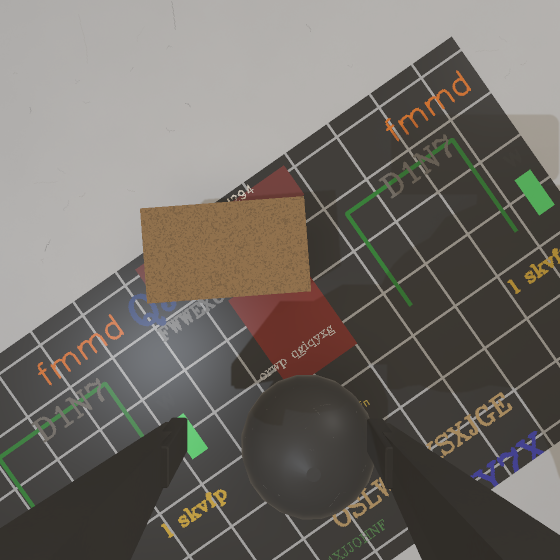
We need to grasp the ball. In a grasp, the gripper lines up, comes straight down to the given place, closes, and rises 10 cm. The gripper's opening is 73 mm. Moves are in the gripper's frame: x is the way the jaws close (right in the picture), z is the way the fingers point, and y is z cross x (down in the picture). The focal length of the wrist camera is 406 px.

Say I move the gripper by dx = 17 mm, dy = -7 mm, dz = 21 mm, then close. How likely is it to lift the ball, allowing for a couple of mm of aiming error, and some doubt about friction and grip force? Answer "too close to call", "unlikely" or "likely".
too close to call
